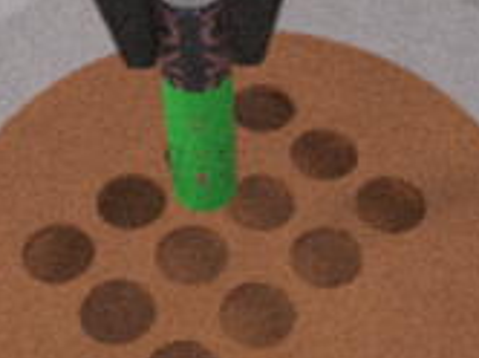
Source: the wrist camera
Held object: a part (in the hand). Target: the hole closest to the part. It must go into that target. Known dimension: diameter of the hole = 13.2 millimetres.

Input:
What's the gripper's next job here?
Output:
Move the part 3 mm left and 3 mm towards the camera. Then push it straight in.
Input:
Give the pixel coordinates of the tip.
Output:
(205, 188)
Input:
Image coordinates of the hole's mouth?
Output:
(192, 254)
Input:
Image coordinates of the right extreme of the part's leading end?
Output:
(235, 185)
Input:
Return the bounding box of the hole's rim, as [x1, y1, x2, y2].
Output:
[154, 225, 229, 286]
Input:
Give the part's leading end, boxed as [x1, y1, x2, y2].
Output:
[175, 165, 235, 212]
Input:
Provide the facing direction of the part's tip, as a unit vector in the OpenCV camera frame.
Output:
[0.02, 0.63, 0.78]
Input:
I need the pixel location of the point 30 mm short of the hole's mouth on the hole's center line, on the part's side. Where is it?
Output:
(181, 143)
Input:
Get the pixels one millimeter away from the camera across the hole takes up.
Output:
4.7
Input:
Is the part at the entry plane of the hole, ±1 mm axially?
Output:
No
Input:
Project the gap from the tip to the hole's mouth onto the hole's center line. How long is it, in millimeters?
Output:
15 mm
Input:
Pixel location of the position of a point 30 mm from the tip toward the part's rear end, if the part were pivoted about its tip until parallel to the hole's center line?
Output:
(195, 59)
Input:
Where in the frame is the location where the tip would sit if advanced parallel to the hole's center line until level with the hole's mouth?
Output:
(209, 241)
